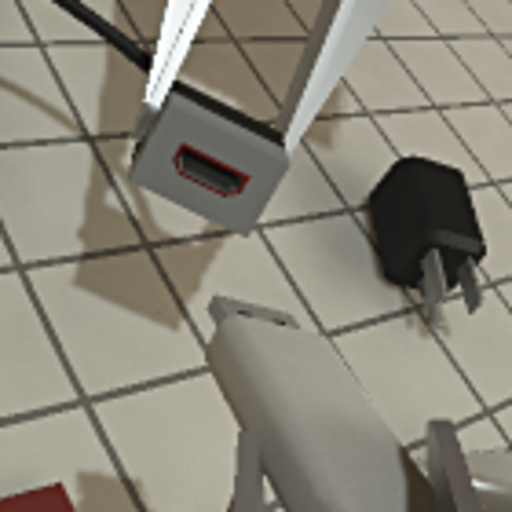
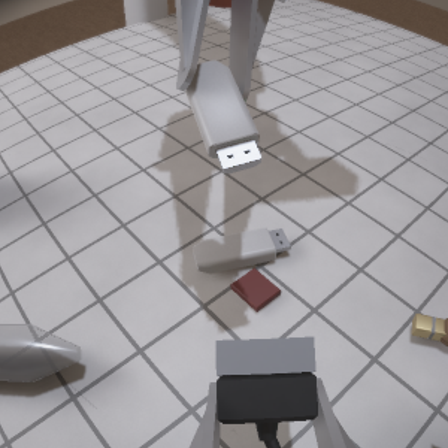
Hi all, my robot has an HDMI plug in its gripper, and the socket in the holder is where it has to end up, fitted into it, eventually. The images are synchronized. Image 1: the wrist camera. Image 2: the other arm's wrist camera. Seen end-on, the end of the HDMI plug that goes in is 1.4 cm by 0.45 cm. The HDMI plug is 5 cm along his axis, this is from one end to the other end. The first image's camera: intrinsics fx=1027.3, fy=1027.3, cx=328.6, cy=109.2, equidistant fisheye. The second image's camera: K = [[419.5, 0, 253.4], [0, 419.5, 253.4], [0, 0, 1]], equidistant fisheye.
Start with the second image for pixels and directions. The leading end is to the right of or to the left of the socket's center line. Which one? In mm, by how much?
4.8 mm left
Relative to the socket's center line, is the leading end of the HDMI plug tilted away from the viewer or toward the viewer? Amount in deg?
1° away
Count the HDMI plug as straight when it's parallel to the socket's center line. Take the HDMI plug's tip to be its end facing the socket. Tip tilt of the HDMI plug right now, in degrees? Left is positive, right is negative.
-18°
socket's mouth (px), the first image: [209, 172]
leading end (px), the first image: [246, 315]
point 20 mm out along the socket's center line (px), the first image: [210, 208]
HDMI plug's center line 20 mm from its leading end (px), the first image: [294, 394]
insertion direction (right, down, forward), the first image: [-0.13, -0.28, 0.95]
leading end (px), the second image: [242, 167]
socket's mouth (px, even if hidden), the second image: [263, 342]
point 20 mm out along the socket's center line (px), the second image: [261, 279]
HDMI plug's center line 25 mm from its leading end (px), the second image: [221, 113]
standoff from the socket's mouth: 60.4 mm
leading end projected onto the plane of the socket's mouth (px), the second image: [248, 342]
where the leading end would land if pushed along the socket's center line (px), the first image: [231, 180]
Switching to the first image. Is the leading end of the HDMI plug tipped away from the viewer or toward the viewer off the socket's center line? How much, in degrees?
9° toward
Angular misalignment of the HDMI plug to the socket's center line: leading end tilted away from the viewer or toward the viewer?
toward
